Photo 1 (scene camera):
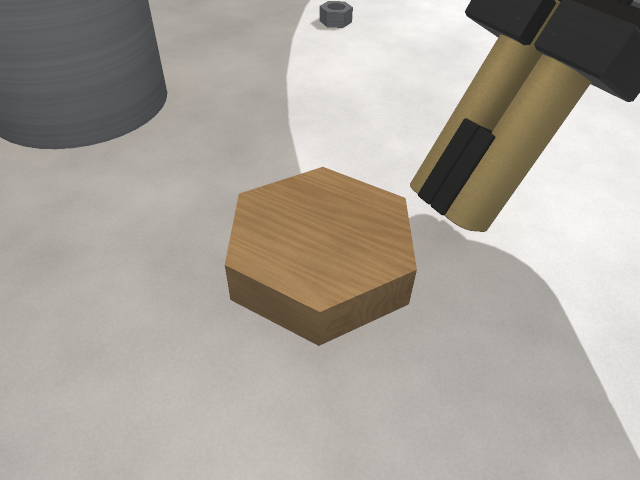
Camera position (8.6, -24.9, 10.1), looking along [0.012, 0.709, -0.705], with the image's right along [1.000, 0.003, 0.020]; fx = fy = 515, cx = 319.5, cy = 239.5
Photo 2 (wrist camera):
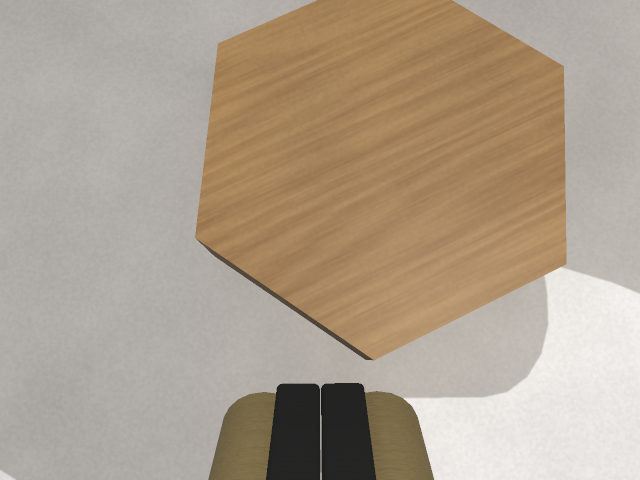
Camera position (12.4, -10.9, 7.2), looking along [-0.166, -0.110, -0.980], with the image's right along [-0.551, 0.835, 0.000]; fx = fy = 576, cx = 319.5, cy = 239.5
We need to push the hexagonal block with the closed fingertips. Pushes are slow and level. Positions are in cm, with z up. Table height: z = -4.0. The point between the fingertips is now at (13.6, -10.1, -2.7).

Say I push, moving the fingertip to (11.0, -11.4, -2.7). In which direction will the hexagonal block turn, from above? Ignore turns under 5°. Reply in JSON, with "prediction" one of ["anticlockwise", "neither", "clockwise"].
{"prediction": "neither"}

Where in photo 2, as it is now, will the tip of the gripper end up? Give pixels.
(340, 273)
